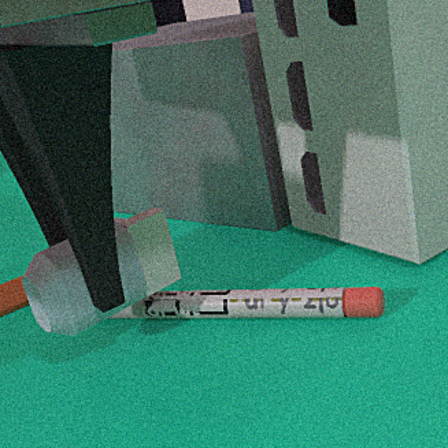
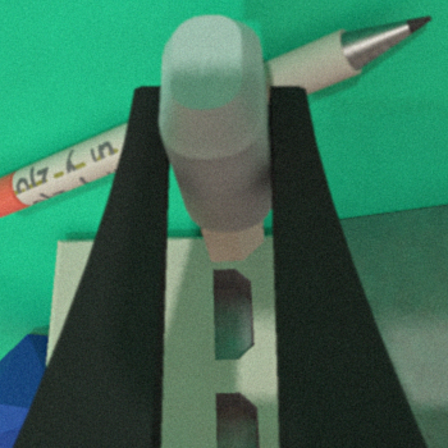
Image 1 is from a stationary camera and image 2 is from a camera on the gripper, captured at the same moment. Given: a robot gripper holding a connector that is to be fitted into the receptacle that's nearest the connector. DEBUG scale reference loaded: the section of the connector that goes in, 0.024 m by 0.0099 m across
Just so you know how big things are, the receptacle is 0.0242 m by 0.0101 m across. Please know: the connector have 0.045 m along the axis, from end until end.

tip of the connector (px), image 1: (164, 241)
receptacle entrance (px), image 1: (312, 182)
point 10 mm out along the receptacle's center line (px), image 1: (292, 191)
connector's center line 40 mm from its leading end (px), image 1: (51, 297)
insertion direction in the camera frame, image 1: [0.77, -0.37, 0.52]
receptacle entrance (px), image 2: (233, 312)
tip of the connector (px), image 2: (237, 203)
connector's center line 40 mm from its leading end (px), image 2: (210, 79)
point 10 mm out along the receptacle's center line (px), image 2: (233, 298)
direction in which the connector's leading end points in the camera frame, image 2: [0.12, 0.56, 0.82]
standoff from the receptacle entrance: 63.6 mm
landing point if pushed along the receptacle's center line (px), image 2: (233, 317)
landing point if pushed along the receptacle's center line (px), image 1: (312, 179)
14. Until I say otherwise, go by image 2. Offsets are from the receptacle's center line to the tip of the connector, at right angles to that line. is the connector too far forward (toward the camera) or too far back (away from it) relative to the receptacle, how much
too far forward, 1.4 mm
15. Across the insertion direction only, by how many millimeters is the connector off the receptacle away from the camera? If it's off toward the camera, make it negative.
-1.4 mm
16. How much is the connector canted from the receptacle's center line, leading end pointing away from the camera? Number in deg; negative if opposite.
0.0
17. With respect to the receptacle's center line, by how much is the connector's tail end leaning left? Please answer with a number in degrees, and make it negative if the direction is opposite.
6.7
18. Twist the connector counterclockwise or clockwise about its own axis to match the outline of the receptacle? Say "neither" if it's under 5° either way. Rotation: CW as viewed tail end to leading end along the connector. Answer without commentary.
neither
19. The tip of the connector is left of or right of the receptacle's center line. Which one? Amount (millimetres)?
right, 0.1 mm
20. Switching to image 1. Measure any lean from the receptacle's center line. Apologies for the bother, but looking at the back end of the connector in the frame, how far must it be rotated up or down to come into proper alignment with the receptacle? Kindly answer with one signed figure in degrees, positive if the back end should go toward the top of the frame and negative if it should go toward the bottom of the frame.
+2.9°
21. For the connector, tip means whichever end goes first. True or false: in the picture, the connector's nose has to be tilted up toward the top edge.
False
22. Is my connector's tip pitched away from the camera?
Yes.
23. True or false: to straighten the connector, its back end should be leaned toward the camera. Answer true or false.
false
